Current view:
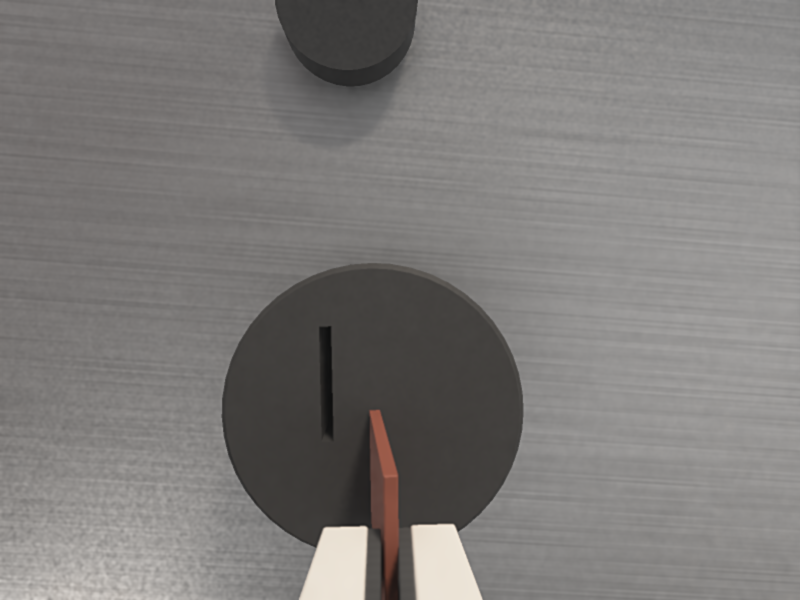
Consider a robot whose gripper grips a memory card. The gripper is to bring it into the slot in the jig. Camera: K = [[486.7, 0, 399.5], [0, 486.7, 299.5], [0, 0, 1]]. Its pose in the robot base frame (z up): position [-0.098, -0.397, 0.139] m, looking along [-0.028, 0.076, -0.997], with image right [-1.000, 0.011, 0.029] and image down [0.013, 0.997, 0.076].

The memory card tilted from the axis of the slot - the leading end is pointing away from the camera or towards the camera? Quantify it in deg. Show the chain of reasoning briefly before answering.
Leading end at (375, 465)
30 mm back along its center line: (390, 547)
If it were straight, that would be at (371, 548)
The difference has a component of 4.2 px towards the camera
At about 6.4 px/mm, that's 4.2 / 6.4 = 0.7 mm
Its tail end leans asin(0.7 / 30) = 1° that way, so its leading end points away from the camera
=> 1° away

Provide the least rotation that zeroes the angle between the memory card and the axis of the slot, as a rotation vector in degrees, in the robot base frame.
[0, 5, 0]

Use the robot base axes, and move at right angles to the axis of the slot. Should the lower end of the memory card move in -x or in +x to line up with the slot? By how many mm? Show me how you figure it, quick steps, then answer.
Move right ≈ -13.6 mm, along [-0.97, 0.22, 0.00]
Move away from the camera ≈ -14.9 mm, along [0.22, 0.97, 0.00]
x: -13.6 × -0.97 + -14.9 × 0.22 = 9.9 mm
=> 9.9 mm +x

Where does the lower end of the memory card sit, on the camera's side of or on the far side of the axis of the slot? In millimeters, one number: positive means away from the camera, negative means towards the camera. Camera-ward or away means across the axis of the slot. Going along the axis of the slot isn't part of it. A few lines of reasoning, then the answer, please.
Leading end at (375, 465), slot at (326, 384)
Gap along the axis ≈ 0.2 mm
Pushed straight in, it lands at (375, 465)
Its miss has a component of 69.4 px away from the camera
Scale that way ≈ 4.65 px/mm
Offset = 69.4 / 4.65 = 14.9 mm
=> +14.9

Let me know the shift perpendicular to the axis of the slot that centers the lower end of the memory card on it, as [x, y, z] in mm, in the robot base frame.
[10.0, -17.6, 0.0]

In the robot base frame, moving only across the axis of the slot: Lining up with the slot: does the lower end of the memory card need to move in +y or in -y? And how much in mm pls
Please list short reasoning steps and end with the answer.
Move right ≈ -13.6 mm, along [-0.97, 0.22, 0.00]
Move away from the camera ≈ -14.9 mm, along [0.22, 0.97, 0.00]
y: -13.6 × 0.22 + -14.9 × 0.97 = -17.4 mm
=> 17.4 mm -y

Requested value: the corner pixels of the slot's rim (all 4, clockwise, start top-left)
(318, 326), (331, 326), (333, 441), (321, 441)

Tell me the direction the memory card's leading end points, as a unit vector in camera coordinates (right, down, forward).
[-0.12, -0.07, 0.99]

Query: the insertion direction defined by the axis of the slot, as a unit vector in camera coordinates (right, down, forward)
[-0.03, -0.08, 1.00]

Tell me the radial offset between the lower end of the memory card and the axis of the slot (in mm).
20.2
